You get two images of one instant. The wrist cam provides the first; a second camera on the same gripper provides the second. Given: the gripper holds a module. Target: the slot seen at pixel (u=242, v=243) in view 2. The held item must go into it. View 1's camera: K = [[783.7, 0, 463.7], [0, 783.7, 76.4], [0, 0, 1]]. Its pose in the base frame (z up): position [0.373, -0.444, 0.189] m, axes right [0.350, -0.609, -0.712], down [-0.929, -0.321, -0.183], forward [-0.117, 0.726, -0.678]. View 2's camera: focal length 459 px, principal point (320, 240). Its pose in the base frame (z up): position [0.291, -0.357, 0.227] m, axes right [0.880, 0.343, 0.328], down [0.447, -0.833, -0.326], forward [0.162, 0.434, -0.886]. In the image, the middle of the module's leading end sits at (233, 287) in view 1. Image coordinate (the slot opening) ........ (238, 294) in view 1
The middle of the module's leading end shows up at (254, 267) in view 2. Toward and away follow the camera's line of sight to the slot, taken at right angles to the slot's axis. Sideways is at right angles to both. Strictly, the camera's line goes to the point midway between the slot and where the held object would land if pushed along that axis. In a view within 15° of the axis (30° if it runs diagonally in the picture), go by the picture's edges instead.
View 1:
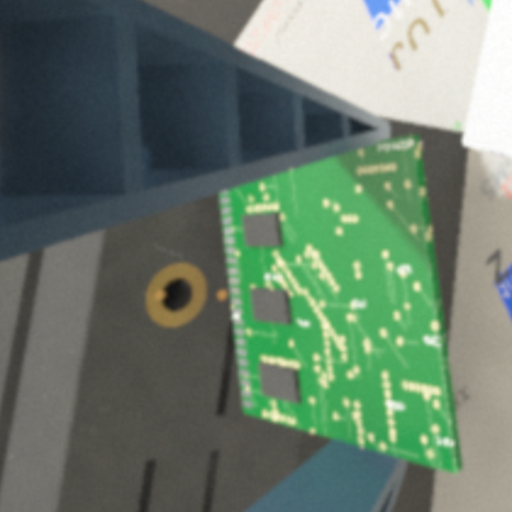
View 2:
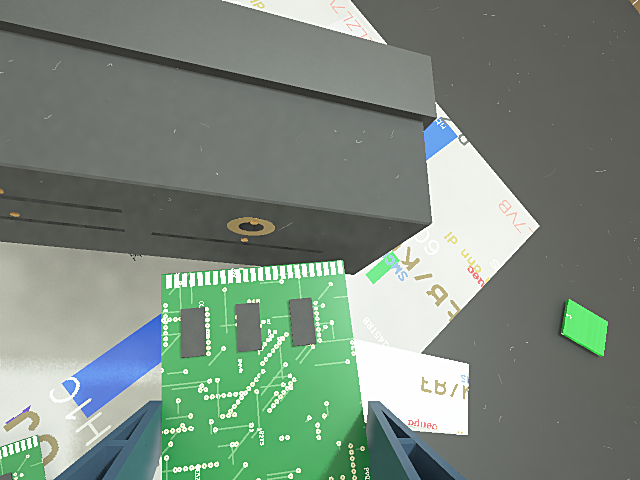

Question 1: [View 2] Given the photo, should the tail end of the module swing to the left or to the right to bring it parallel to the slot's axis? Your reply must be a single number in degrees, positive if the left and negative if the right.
7
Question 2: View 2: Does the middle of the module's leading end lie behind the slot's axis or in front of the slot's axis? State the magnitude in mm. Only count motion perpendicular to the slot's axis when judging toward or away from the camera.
In front, 5.7 mm
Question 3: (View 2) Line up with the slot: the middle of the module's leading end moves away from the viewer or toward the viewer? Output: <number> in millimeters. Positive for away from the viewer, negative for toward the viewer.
5.7
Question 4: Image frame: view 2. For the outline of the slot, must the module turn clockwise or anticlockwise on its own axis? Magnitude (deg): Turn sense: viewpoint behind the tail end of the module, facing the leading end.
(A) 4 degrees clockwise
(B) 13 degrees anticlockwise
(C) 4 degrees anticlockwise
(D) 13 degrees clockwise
D
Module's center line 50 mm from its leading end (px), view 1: (389, 297)
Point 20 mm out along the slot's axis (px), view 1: (287, 310)
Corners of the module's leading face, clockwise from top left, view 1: (216, 168), (223, 168), (250, 407), (242, 410)
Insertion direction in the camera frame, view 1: [-0.69, 0.04, 0.72]
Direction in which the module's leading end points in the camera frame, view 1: [-0.70, 0.15, 0.70]
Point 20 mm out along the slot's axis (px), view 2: (238, 311)
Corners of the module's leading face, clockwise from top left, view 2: (163, 273), (341, 259), (340, 261), (164, 275)
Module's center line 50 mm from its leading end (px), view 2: (268, 468)
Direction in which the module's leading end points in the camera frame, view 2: [-0.11, -0.94, 0.31]
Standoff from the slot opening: 8.8 mm
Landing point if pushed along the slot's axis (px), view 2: (256, 237)
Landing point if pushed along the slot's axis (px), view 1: (212, 280)
